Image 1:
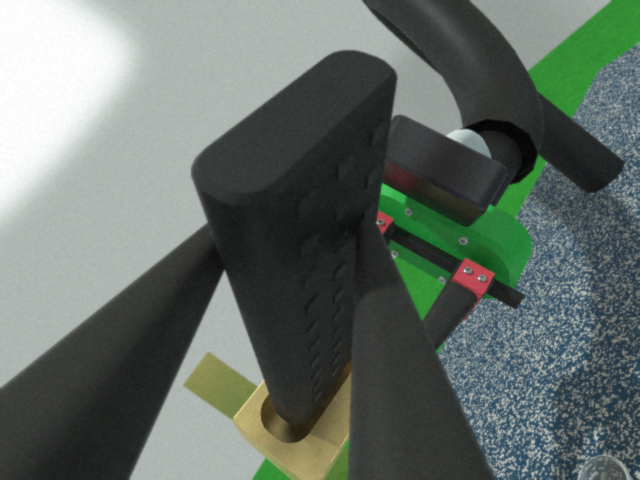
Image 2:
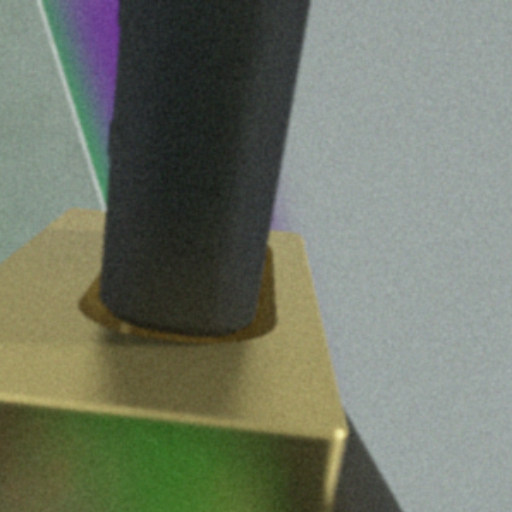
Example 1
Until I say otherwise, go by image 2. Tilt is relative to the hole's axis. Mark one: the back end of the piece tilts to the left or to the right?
right
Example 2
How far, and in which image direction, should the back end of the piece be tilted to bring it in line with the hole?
3° to the left
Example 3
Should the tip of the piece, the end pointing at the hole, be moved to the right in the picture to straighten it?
Yes
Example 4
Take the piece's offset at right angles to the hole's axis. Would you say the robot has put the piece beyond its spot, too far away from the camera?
No
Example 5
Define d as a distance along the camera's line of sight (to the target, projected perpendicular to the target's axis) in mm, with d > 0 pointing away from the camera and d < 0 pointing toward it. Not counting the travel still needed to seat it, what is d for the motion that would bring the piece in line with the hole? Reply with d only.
4.1
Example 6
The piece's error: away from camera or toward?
Toward the camera.
